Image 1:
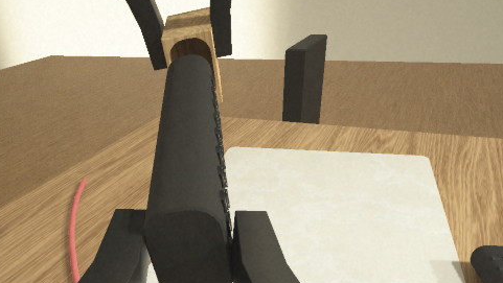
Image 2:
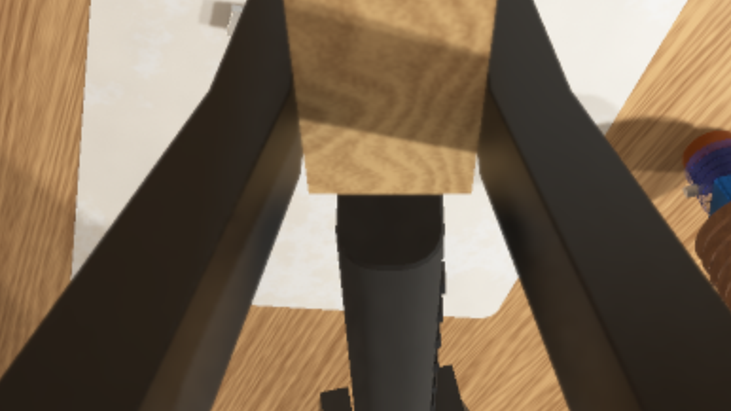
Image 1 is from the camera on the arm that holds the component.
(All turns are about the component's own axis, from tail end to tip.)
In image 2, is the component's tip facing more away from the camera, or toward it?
toward

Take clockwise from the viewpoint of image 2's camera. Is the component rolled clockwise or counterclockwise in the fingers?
clockwise

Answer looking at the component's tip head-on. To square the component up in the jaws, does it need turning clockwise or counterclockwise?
counterclockwise

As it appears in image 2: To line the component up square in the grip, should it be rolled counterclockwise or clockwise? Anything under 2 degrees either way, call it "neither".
counterclockwise

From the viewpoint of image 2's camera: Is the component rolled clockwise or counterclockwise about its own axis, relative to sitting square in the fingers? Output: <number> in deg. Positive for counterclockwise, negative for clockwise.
-12
